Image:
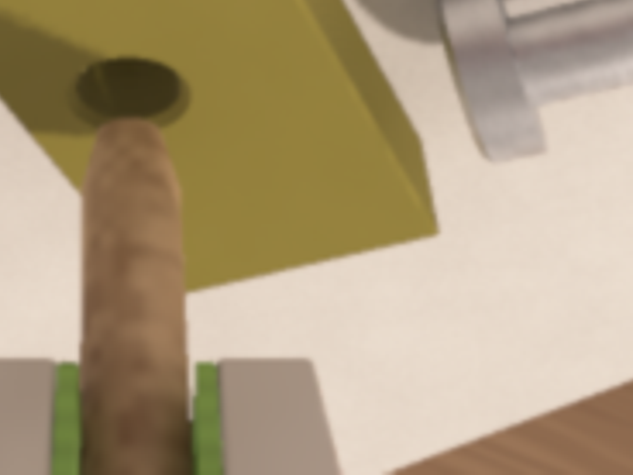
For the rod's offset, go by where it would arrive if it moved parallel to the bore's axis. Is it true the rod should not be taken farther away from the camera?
Yes
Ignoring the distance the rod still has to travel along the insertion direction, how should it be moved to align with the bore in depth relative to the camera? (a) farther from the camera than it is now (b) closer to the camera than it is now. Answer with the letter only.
b
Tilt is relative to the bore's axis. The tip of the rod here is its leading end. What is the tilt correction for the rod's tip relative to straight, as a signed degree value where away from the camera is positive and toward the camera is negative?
+6°
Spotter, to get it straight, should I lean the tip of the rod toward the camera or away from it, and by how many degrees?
Away from the camera, 6°
